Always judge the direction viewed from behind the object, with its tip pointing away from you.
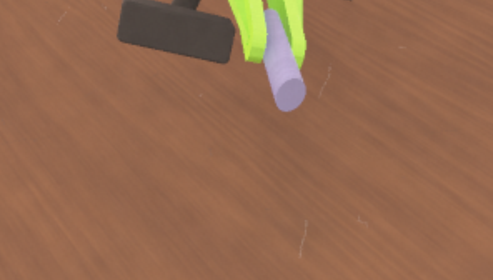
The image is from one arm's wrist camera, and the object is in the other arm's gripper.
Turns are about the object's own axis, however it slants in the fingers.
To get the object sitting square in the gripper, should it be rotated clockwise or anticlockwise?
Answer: clockwise
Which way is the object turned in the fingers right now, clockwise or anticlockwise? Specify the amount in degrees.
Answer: 13 degrees anticlockwise
